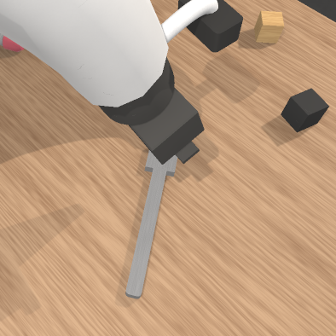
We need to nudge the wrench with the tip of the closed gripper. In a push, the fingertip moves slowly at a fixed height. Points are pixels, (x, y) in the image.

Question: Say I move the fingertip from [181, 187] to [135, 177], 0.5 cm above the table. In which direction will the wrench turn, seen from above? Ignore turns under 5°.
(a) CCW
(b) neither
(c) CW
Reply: a
